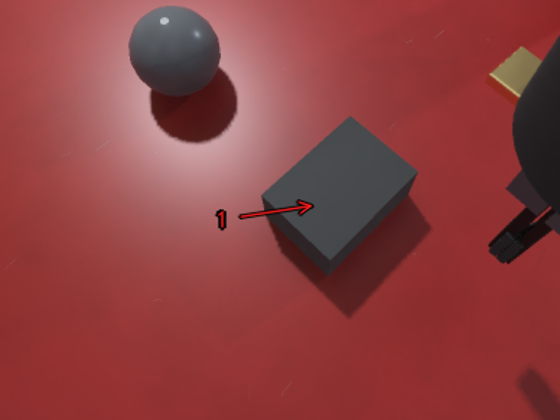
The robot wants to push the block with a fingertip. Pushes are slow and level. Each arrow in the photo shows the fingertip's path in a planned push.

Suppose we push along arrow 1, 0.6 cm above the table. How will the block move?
It slides along with almost no turn.
